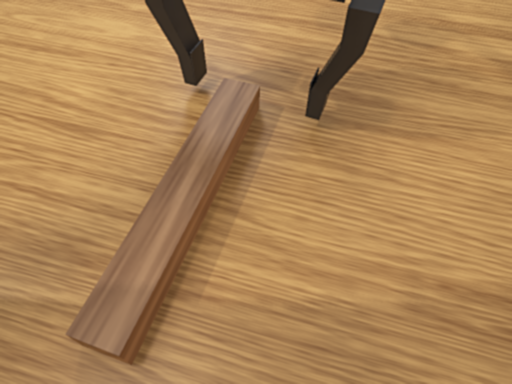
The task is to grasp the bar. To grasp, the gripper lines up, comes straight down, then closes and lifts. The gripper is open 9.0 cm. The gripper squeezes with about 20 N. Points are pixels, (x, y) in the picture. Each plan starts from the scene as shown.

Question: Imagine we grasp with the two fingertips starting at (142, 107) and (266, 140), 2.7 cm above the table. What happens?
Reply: The fingers miss it, and close on air.

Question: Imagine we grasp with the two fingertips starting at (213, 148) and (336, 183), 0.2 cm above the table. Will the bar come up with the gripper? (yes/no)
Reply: no

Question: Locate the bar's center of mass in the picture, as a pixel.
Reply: (187, 191)
